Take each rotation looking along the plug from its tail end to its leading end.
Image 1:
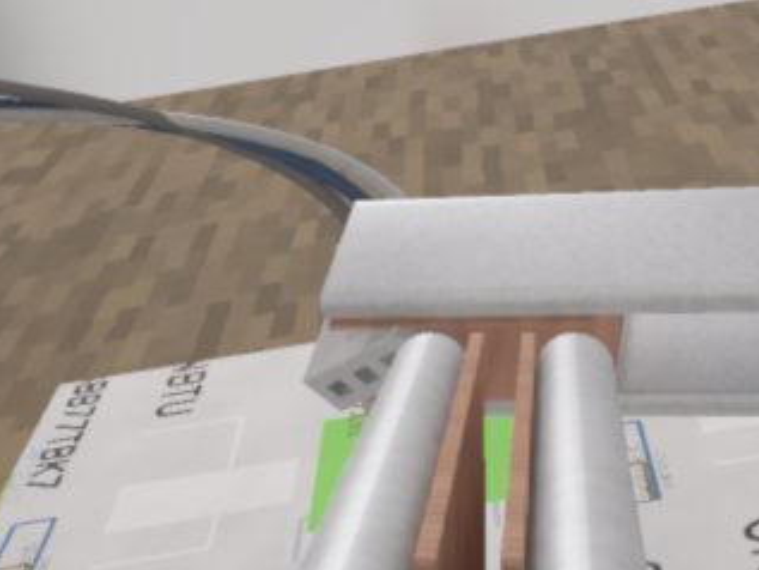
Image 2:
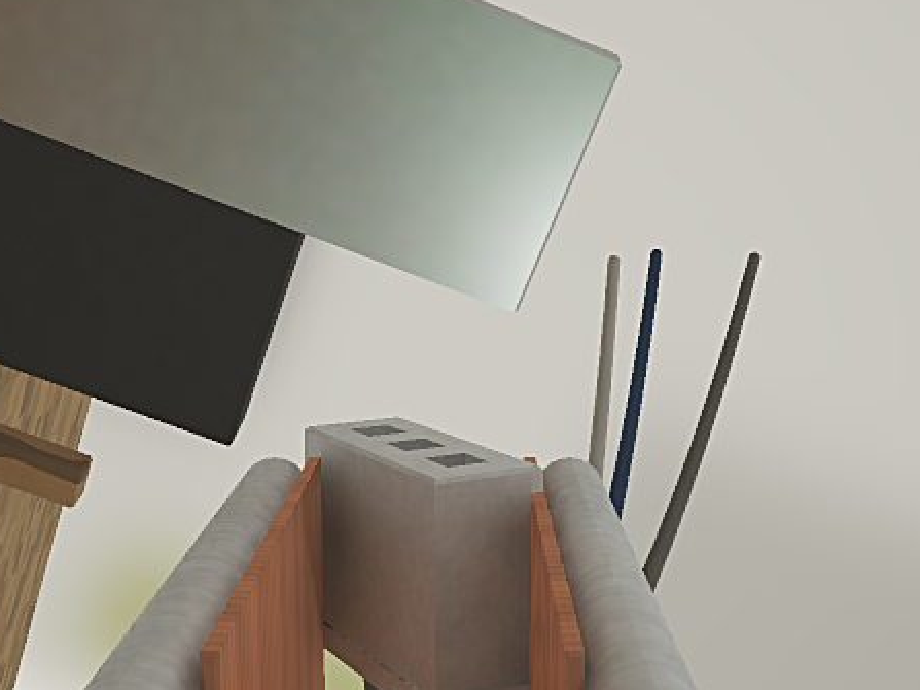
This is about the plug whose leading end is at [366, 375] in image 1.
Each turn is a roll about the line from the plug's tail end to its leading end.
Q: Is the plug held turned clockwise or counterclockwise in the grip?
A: clockwise

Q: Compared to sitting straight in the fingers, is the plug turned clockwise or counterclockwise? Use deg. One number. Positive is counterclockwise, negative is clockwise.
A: -31

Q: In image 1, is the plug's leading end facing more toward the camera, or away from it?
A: toward
